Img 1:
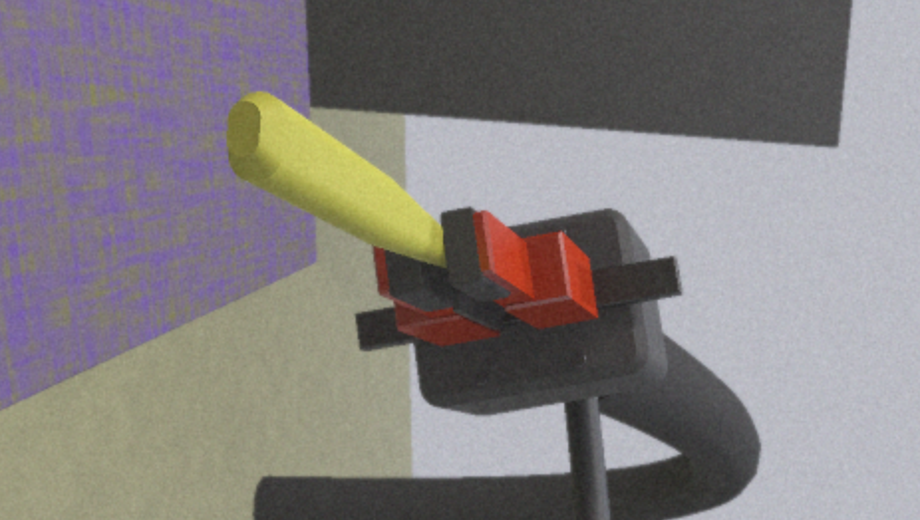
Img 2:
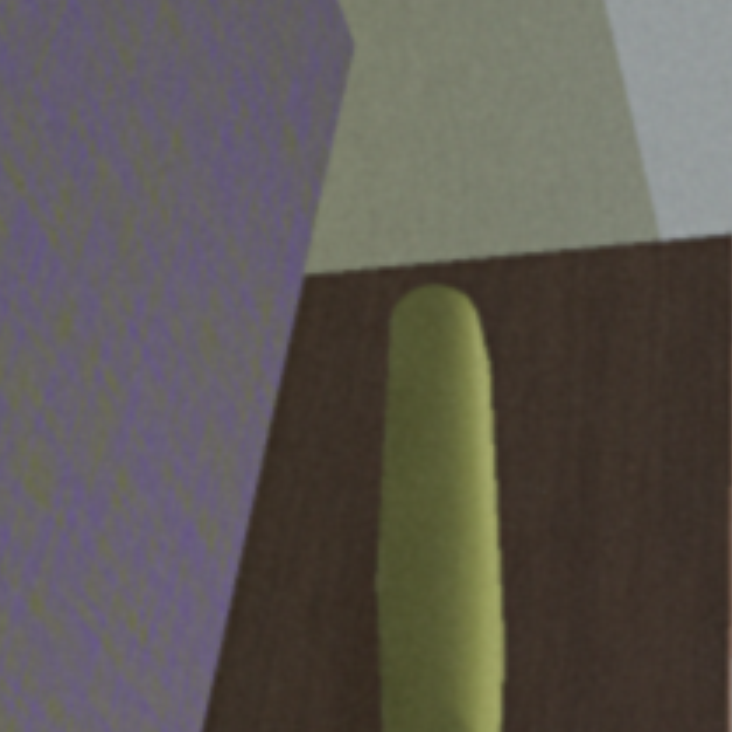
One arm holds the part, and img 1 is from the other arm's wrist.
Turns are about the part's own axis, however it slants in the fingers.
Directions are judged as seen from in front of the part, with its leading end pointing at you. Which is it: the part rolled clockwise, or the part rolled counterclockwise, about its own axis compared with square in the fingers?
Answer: clockwise

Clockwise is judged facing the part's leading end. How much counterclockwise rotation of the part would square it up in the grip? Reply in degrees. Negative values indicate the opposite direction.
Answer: 12

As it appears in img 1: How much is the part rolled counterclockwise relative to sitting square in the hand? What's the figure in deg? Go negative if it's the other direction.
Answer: -12
